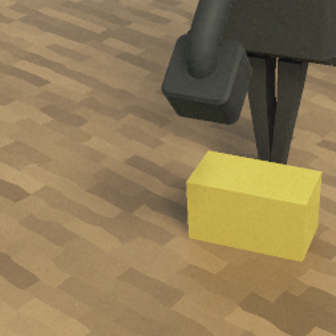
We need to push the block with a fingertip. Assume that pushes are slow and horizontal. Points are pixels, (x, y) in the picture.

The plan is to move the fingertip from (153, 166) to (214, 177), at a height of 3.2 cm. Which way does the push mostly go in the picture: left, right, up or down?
right

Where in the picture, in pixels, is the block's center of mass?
(254, 205)

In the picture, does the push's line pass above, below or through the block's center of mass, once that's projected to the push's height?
Through it

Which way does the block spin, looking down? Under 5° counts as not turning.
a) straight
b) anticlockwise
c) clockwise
a
